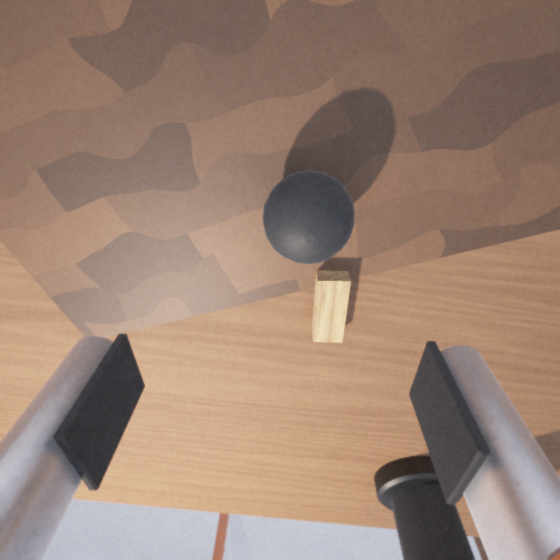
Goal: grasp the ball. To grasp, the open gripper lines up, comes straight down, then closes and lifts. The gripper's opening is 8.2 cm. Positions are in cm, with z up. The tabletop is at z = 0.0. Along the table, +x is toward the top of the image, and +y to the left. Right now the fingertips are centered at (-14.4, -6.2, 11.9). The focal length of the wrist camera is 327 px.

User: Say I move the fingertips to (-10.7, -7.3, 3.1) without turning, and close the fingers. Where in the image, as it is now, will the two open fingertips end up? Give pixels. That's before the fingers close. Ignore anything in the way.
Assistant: (219, 156) and (400, 157)

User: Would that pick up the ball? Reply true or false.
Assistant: false

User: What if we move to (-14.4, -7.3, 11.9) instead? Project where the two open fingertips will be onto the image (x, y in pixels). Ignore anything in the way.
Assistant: (176, 360) and (456, 367)

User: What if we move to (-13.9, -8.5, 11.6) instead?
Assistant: (217, 341) and (500, 348)

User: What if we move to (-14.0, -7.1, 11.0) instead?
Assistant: (174, 329) and (439, 335)

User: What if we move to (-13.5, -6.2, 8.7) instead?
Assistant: (166, 276) and (394, 280)
